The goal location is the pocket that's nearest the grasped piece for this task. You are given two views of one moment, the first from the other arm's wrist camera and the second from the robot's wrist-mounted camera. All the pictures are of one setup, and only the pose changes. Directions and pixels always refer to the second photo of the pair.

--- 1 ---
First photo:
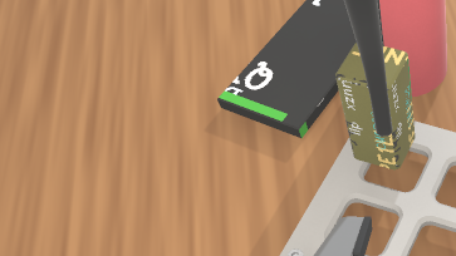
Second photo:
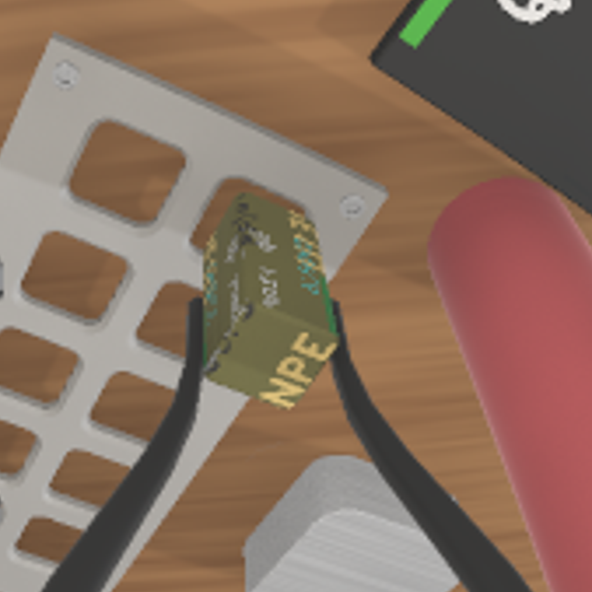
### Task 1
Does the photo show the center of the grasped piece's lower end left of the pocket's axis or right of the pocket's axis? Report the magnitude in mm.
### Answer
2.0 mm right
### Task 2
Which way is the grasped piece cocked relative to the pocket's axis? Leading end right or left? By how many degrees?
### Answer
0°
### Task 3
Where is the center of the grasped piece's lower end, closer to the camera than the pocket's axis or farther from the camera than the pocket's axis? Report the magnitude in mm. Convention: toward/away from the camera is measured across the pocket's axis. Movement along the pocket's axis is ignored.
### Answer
2.9 mm closer
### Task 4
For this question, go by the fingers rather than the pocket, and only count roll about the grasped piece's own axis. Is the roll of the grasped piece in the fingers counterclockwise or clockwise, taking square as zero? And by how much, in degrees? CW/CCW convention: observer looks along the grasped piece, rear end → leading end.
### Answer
26° clockwise
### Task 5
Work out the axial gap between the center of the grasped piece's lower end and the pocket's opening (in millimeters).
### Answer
7.6

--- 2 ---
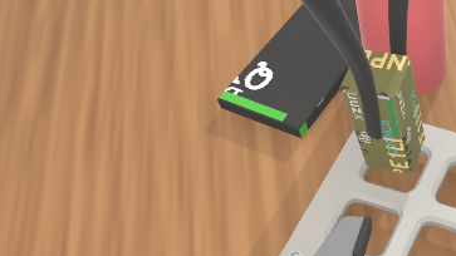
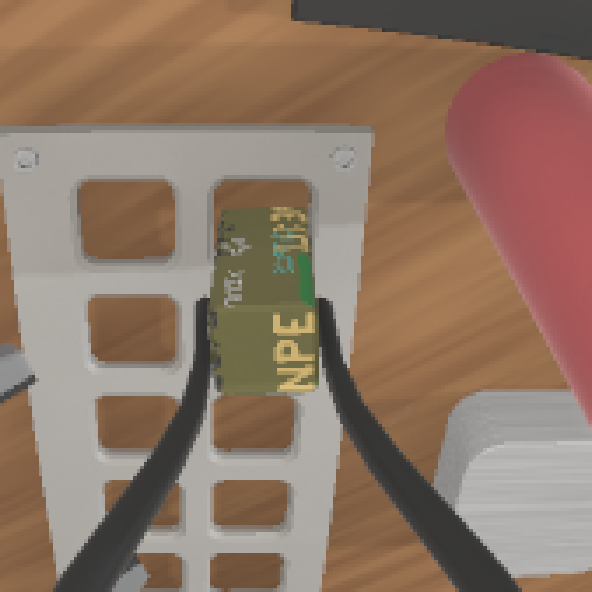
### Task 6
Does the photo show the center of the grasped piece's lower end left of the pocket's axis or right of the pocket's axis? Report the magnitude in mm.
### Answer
0.3 mm right
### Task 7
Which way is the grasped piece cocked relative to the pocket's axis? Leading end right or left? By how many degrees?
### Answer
3° right
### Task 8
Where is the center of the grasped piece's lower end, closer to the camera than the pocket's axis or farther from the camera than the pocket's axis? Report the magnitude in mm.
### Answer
0.6 mm farther
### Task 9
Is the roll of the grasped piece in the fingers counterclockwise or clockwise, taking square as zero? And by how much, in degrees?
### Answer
5° counterclockwise
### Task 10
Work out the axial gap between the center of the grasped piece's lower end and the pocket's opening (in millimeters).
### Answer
7.0

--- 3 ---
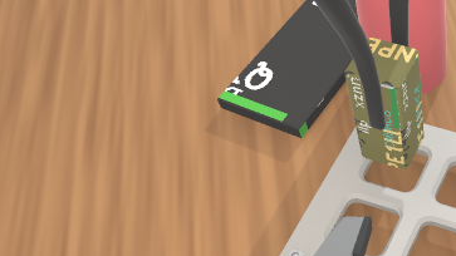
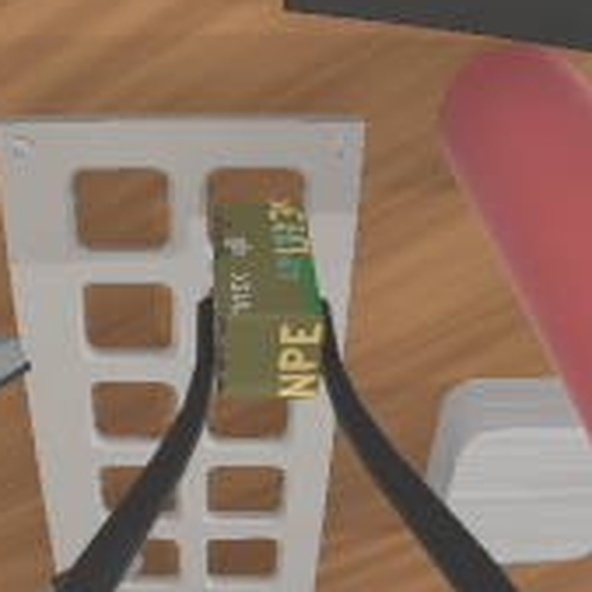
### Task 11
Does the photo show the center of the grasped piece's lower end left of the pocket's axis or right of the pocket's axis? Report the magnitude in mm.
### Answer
0.0 mm
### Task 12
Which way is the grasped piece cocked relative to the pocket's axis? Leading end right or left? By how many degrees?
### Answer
0°
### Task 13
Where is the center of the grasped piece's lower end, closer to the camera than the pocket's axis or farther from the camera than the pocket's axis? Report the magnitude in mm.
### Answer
0.0 mm
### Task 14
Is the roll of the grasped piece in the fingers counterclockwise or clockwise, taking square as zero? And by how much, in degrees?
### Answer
0°
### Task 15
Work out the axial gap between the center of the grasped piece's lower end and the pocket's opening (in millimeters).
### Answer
10.0

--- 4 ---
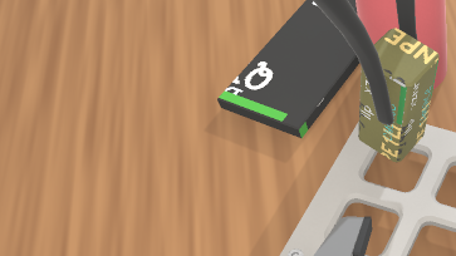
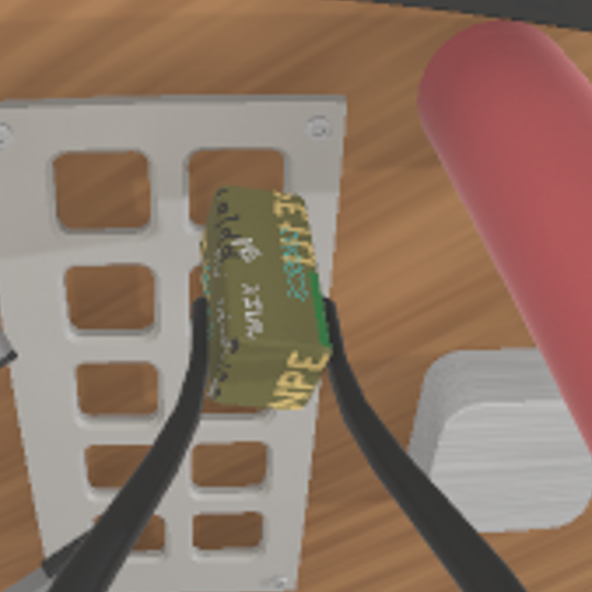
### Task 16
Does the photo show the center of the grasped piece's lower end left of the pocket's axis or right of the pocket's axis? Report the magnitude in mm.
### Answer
2.2 mm right
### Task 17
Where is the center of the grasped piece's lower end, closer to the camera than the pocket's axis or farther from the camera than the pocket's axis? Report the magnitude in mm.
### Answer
1.0 mm closer
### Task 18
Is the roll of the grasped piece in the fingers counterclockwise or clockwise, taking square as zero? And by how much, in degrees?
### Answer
13° clockwise
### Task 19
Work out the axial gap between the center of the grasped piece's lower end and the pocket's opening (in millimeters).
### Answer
12.3

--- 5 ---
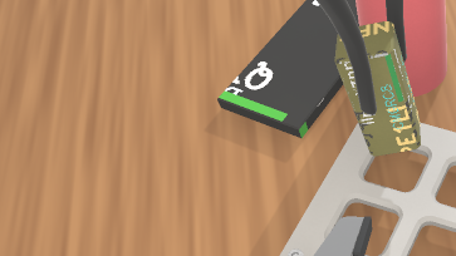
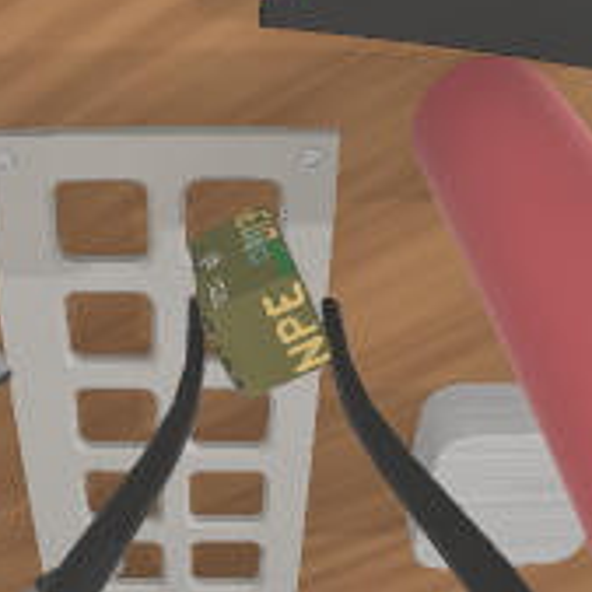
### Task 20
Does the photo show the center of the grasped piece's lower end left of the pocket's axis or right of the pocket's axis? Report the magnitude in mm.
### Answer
2.0 mm right
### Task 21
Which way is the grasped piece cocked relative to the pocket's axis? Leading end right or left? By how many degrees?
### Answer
5° left
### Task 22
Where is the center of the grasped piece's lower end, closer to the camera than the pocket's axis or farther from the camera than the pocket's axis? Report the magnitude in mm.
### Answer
0.4 mm farther
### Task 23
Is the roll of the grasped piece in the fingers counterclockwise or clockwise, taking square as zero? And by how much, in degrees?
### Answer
25° counterclockwise
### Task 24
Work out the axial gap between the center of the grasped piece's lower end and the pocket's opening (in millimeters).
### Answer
12.6
